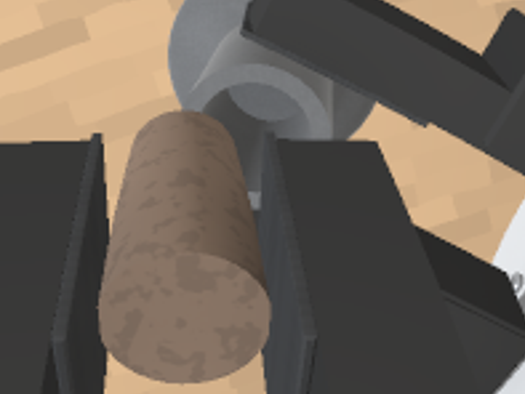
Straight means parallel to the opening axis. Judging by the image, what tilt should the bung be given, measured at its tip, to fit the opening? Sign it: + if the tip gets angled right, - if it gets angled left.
12.3°
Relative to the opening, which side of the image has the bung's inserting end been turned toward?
Left
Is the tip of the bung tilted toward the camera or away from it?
toward
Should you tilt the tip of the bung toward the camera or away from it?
away
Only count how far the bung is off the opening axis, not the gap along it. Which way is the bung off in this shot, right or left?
It's off to the left.
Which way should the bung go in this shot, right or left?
It should go right.
